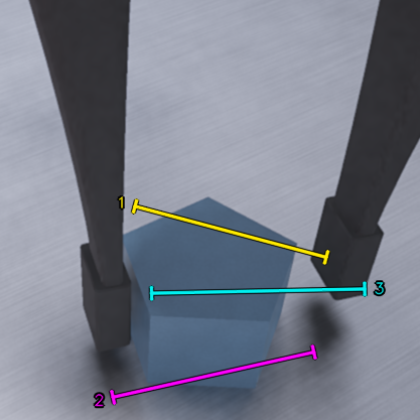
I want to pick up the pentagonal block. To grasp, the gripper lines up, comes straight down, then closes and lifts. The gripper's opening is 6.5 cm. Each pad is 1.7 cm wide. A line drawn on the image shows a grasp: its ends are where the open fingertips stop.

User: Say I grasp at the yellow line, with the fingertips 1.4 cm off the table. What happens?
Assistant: A finger catches its edge, and pushes it aside.
